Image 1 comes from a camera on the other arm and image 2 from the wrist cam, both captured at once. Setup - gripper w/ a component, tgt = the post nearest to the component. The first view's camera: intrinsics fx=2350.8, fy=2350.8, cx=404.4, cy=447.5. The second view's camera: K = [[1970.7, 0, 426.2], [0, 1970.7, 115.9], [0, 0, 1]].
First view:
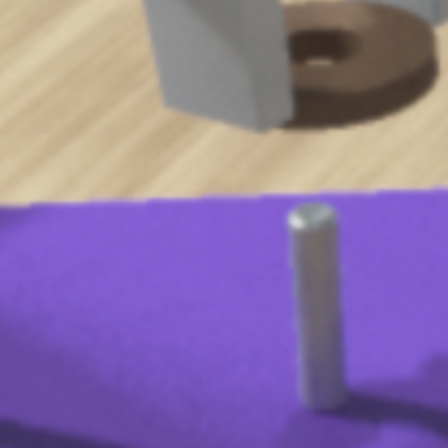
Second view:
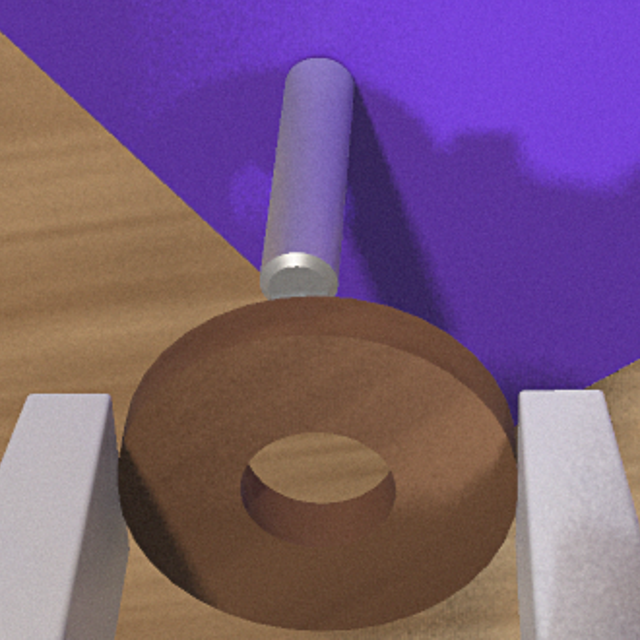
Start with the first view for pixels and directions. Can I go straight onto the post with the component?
No. Swing the component's tail end 3 deg nearer to the camera, pivoting on its leading end. Move the component 2.0 mm to the left and 1.9 mm nearer to the camera. Then guide it straight on.
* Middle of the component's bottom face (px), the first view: (322, 80)
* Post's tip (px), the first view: (313, 211)
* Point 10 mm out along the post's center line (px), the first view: (309, 139)
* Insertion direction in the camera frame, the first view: [0.03, 0.81, 0.59]
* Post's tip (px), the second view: (298, 289)
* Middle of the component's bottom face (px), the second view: (320, 447)
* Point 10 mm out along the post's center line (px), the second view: (288, 378)
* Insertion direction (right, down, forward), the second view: [0.02, -0.59, 0.81]
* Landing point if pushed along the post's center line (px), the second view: (333, 292)
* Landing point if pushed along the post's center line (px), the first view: (329, 202)
